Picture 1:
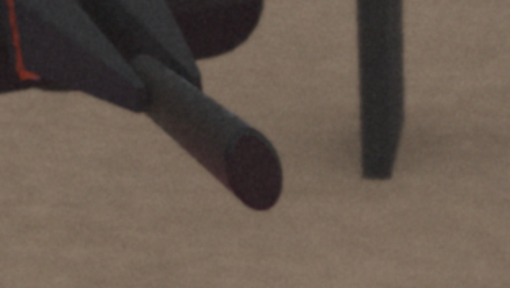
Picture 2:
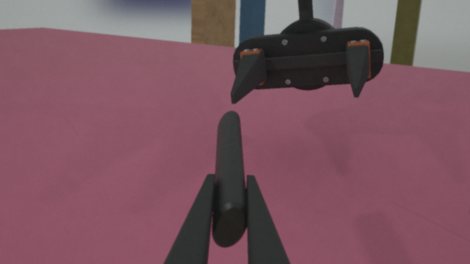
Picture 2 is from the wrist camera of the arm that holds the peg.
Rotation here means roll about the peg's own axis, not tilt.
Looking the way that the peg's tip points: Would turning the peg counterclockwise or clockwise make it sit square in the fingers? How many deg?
Counterclockwise, 14°
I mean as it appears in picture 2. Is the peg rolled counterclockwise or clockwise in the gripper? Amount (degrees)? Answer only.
Clockwise, 14°
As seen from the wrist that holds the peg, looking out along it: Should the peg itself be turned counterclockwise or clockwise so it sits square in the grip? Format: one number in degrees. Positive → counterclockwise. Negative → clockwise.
14
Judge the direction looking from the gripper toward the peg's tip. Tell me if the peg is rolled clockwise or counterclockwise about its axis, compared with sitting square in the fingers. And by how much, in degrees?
Clockwise, 14°
